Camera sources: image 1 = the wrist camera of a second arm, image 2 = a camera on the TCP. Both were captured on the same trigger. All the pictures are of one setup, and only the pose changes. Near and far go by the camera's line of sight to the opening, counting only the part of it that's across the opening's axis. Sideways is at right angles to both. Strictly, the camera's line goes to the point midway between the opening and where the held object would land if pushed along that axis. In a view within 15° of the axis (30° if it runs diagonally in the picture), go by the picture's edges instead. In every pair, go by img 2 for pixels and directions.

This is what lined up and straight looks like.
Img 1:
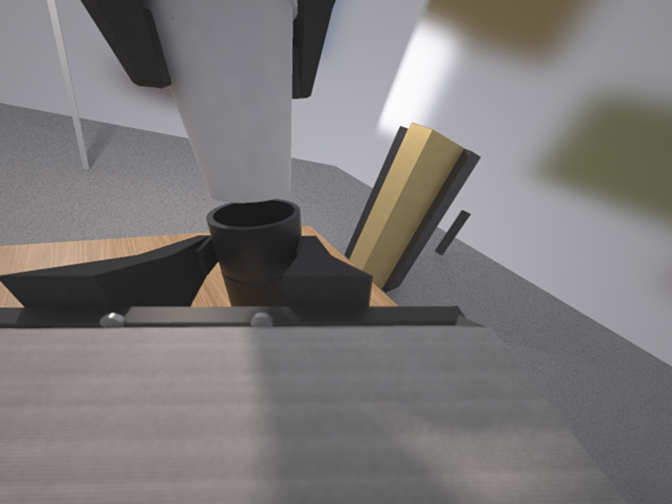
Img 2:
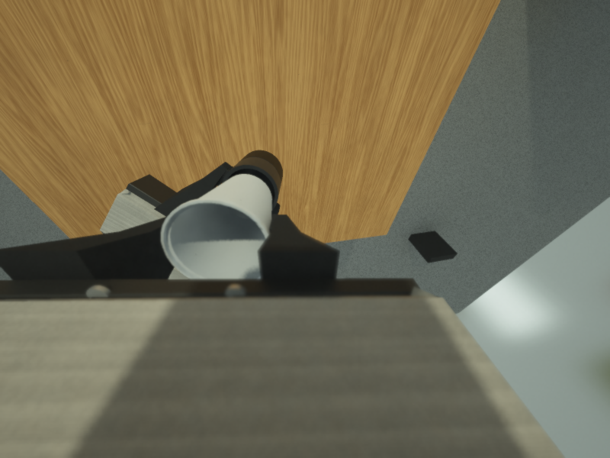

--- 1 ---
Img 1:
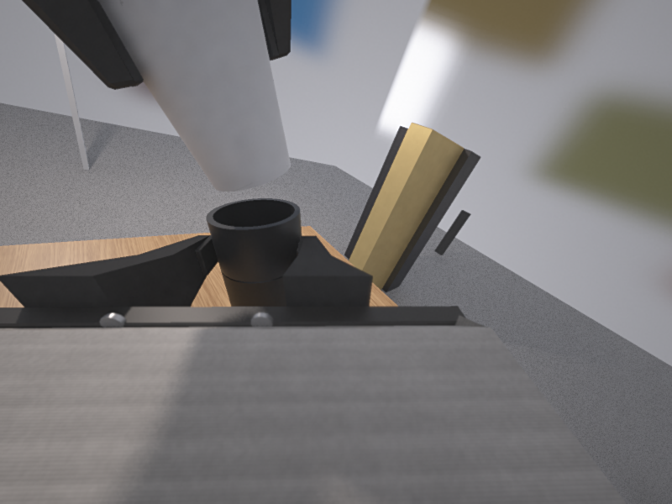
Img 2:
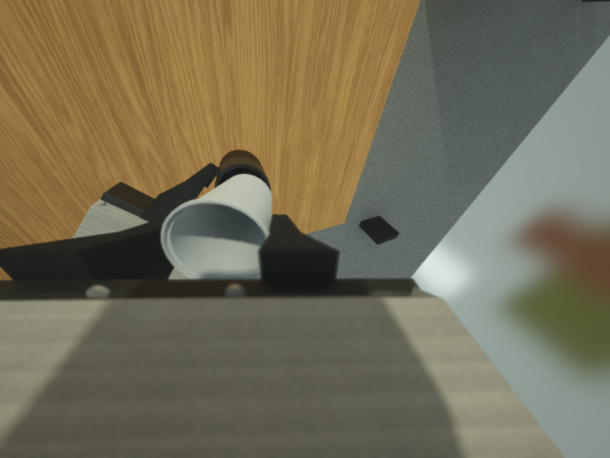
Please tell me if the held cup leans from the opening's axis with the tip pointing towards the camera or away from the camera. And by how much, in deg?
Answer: 0.2 degrees away
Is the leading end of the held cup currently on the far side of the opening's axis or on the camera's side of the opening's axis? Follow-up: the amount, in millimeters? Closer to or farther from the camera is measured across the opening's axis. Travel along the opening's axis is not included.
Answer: 1 mm to the camera's side
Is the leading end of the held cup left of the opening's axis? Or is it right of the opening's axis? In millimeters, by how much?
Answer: 2 mm right
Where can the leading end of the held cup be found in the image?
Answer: [247, 198]
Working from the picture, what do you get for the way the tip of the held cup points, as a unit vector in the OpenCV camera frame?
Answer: [-0.03, -0.51, 0.86]
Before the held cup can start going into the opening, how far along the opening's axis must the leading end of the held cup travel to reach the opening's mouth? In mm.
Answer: 16 mm

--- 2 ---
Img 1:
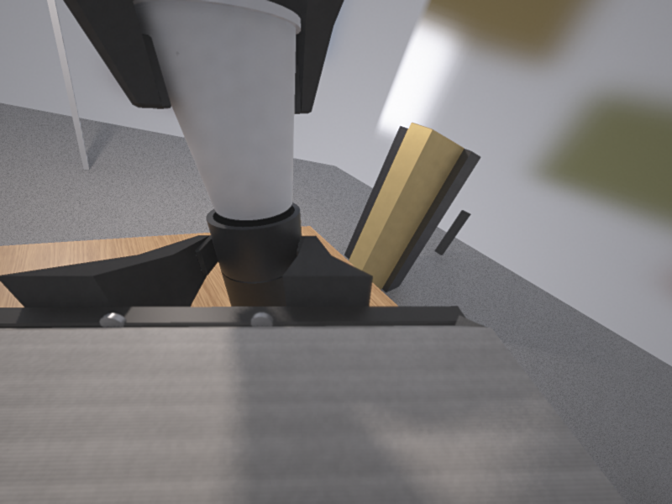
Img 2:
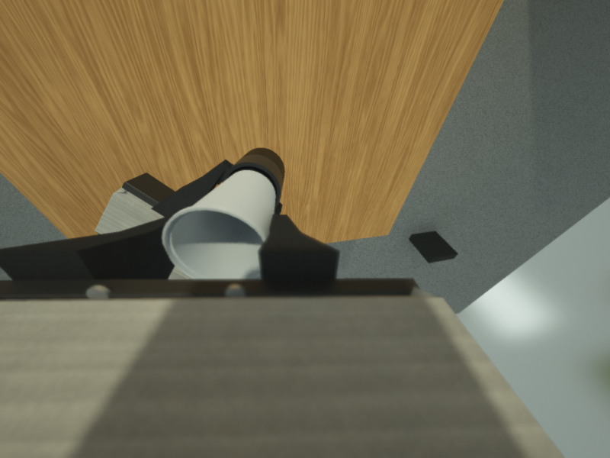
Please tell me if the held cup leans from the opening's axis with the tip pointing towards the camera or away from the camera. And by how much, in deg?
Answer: 5.8 degrees towards
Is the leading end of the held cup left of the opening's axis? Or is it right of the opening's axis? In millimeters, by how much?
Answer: 0 mm
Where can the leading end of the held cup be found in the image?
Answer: [251, 194]
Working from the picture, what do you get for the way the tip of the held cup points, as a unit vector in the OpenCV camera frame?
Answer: [0.02, -0.58, 0.81]
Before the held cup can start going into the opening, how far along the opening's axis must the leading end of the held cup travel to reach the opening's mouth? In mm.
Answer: 4 mm

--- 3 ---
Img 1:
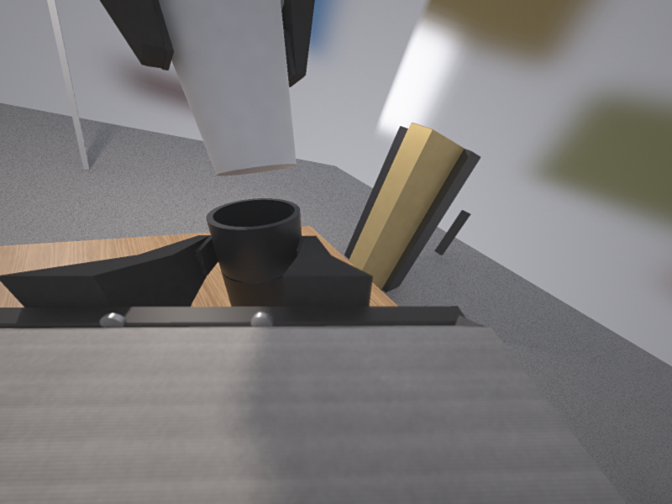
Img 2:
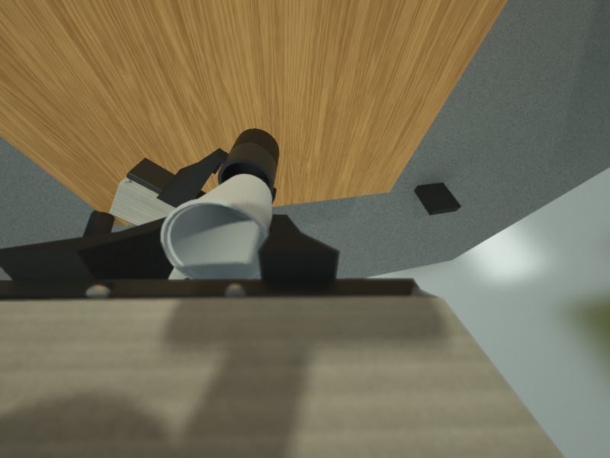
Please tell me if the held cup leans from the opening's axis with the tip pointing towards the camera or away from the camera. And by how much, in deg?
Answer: 14.1 degrees away
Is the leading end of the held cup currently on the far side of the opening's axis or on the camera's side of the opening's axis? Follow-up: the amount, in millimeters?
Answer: 2 mm to the camera's side
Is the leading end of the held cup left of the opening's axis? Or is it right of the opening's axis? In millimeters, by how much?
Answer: 4 mm right
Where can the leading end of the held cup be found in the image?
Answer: [247, 198]
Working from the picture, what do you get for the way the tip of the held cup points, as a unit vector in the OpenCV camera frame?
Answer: [-0.03, -0.51, 0.86]
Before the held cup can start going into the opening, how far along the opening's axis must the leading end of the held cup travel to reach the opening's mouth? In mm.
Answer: 17 mm

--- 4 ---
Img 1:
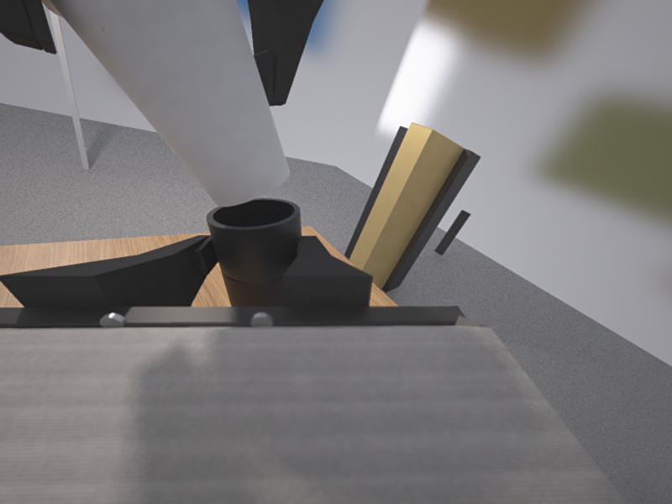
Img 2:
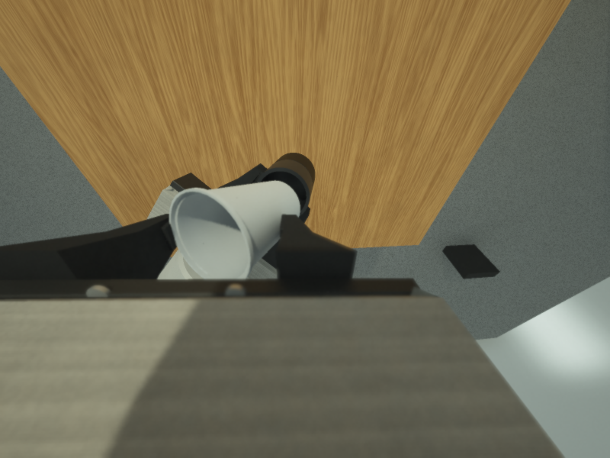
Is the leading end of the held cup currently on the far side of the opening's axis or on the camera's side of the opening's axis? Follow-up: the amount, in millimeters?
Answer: 2 mm to the far side
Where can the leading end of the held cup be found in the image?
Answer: [278, 205]
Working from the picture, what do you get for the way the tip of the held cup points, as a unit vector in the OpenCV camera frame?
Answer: [0.42, -0.37, 0.83]
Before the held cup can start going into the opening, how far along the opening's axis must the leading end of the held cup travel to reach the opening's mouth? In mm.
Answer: 12 mm

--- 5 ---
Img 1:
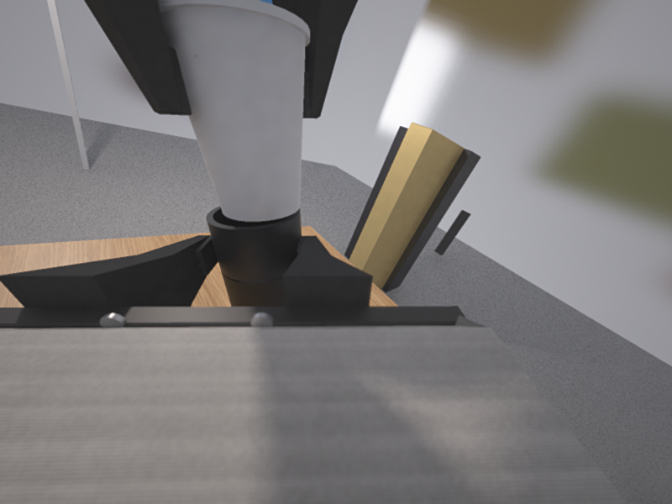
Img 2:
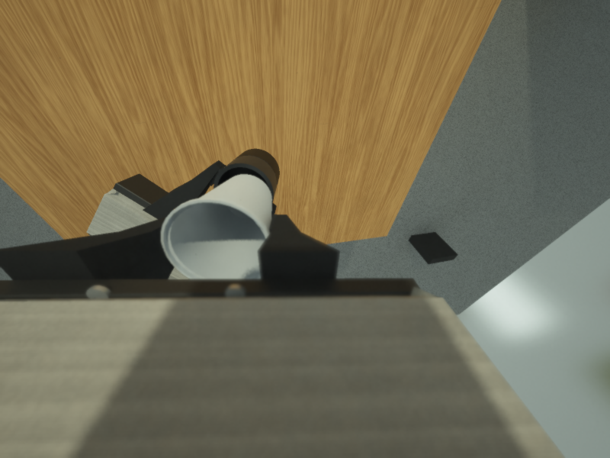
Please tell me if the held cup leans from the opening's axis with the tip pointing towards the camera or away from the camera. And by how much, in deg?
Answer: 0.0 degrees
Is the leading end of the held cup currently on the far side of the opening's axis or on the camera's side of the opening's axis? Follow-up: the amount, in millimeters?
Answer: 1 mm to the far side
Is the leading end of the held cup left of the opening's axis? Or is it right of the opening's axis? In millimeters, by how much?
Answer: 4 mm right
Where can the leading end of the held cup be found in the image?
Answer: [247, 198]
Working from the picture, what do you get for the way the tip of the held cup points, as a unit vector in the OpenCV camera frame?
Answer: [-0.03, -0.50, 0.86]
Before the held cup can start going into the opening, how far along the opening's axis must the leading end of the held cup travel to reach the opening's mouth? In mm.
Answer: 2 mm
